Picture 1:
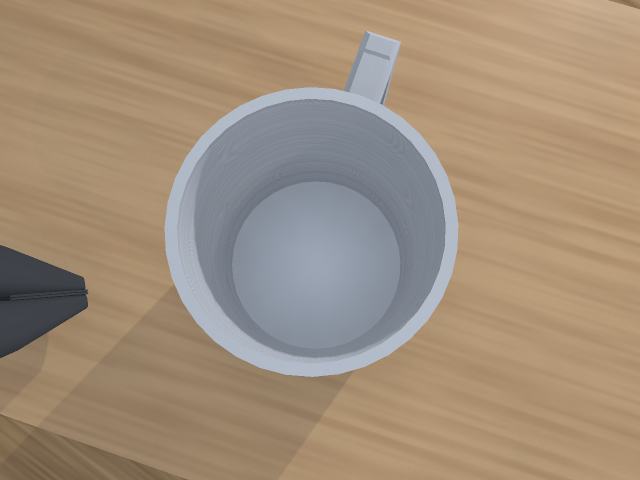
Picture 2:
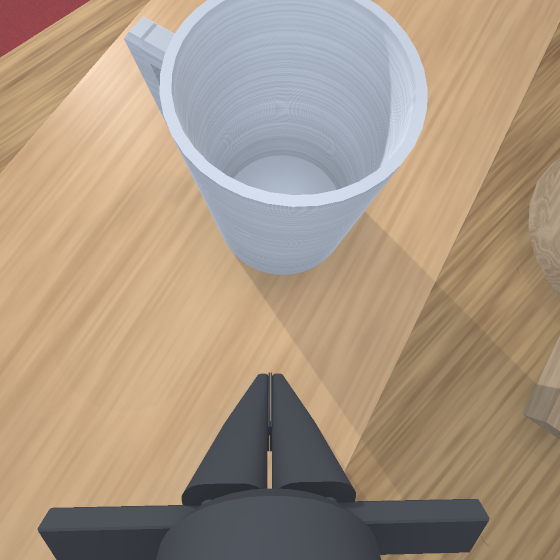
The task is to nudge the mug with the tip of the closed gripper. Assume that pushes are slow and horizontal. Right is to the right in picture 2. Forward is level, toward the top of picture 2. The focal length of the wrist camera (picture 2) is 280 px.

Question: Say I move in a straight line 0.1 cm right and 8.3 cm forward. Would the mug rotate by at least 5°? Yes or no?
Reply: No

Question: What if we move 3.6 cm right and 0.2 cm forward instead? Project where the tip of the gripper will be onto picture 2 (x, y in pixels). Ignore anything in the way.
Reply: (338, 378)

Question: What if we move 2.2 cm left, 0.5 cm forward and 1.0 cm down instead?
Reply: (230, 371)
